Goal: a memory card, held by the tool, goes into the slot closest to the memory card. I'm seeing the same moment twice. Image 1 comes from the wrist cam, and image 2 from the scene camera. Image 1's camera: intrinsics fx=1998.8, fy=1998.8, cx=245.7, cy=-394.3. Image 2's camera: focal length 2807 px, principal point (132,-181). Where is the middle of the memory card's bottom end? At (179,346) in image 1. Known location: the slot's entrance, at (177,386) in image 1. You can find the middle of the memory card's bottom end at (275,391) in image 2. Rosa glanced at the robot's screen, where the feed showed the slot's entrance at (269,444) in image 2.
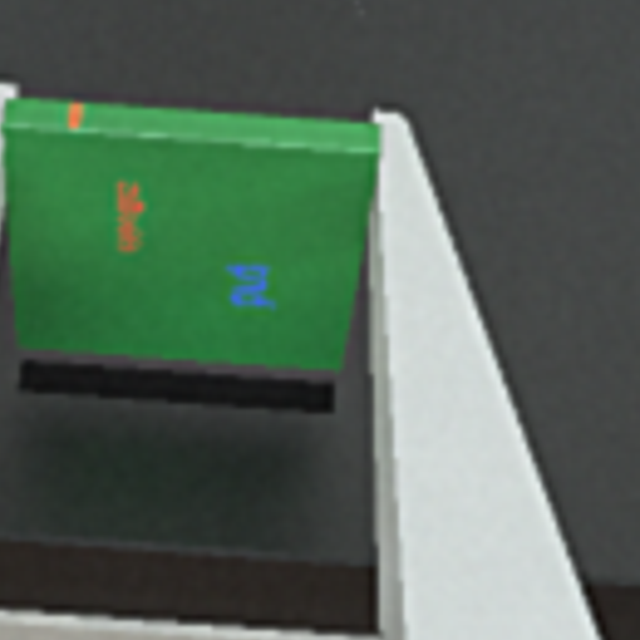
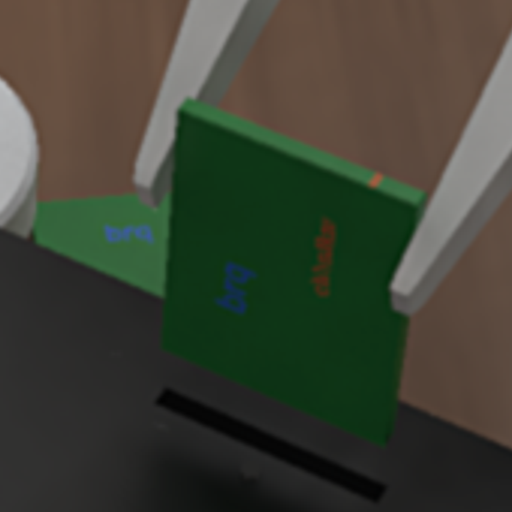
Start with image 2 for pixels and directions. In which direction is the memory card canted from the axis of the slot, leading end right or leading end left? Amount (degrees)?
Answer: 0 degrees
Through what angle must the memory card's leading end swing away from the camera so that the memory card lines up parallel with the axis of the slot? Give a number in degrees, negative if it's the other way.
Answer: 0
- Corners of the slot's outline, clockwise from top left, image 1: (21,359), (335,382), (334,414), (17,391)
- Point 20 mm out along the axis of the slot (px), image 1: (184,265)
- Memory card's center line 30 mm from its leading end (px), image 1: (191,140)
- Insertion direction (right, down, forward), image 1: [-0.05, 0.70, 0.71]
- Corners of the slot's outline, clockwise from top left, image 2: (165,386), (388,486), (377,504), (153,403)
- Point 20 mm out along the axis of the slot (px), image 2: (283,301)
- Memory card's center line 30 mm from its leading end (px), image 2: (298,165)
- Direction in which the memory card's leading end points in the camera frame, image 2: [-0.04, 0.80, 0.60]
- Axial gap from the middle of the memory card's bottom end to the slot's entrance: 7 mm
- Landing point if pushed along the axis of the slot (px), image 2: (269,443)
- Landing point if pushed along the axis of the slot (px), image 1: (177,388)
